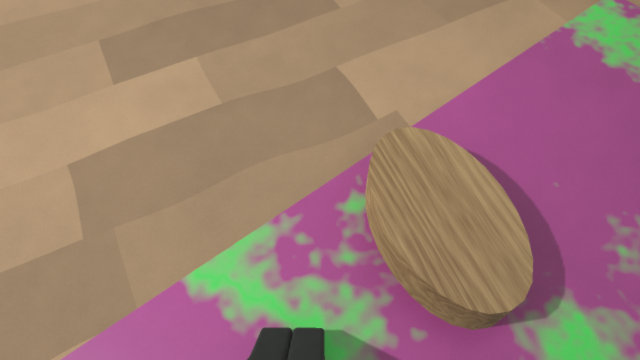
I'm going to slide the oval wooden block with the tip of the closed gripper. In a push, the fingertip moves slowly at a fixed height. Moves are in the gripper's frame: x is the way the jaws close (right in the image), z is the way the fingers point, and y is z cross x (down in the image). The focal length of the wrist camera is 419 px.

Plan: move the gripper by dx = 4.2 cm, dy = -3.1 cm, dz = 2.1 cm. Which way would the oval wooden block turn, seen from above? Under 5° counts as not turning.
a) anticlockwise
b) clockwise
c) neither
c

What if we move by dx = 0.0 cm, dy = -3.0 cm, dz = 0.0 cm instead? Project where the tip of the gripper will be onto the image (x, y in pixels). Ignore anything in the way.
(293, 247)

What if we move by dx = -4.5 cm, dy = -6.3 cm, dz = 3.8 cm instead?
(193, 155)
